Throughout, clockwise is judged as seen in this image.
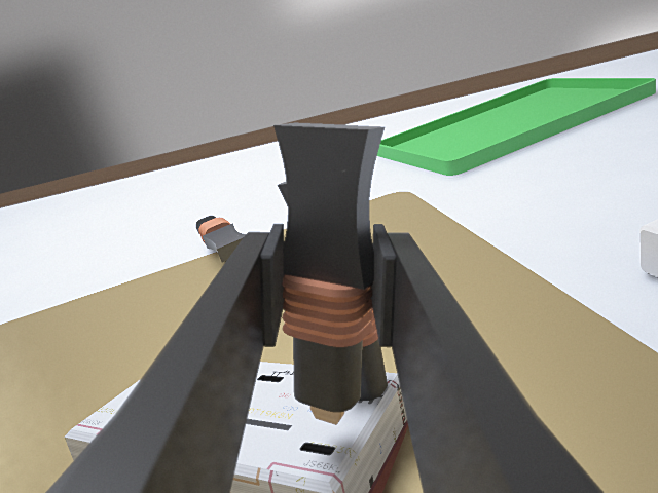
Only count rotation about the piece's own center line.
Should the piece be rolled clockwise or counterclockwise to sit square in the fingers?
counterclockwise
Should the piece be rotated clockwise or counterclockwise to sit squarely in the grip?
counterclockwise
